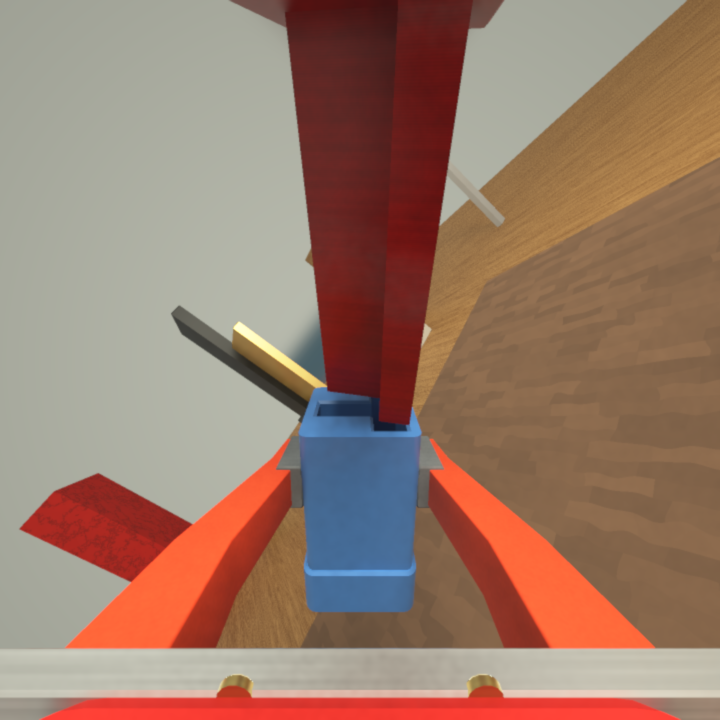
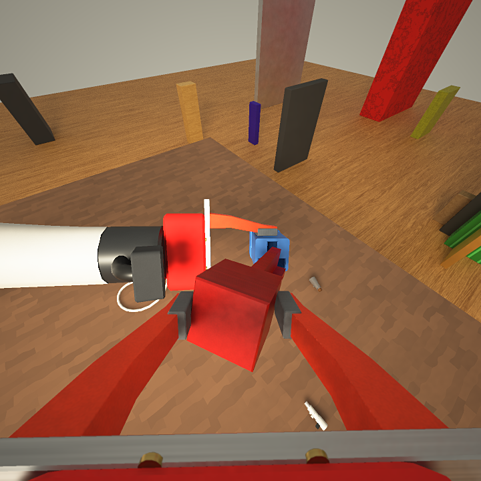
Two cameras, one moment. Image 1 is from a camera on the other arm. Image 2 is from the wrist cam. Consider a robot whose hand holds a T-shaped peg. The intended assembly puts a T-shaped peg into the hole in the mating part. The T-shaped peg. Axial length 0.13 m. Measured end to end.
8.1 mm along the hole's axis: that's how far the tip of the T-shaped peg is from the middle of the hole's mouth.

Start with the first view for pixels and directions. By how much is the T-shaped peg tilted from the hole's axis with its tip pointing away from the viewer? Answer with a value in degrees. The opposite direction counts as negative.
22

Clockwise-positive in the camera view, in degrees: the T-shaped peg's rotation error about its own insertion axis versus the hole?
11°

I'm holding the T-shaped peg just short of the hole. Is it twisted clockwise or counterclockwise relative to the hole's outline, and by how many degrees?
Clockwise, 11 degrees.

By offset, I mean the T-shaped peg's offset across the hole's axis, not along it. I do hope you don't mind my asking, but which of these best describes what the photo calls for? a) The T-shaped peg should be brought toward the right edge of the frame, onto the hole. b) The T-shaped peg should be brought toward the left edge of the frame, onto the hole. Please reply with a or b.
b

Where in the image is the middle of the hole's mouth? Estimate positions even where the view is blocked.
(360, 407)

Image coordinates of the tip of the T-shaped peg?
(370, 386)

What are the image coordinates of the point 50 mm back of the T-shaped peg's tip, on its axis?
(373, 247)

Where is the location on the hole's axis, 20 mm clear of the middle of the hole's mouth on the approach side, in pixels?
(360, 355)

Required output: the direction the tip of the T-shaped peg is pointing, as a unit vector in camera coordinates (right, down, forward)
[0.01, 0.76, 0.65]

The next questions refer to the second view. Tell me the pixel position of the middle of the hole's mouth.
(272, 255)

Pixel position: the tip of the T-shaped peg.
(273, 260)

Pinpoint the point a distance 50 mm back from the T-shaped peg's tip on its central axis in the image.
(262, 275)

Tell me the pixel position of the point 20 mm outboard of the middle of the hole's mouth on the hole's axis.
(275, 260)

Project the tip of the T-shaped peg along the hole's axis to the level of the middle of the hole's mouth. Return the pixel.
(272, 258)

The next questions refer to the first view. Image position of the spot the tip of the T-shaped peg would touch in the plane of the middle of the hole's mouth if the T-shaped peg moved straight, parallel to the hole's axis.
(370, 407)
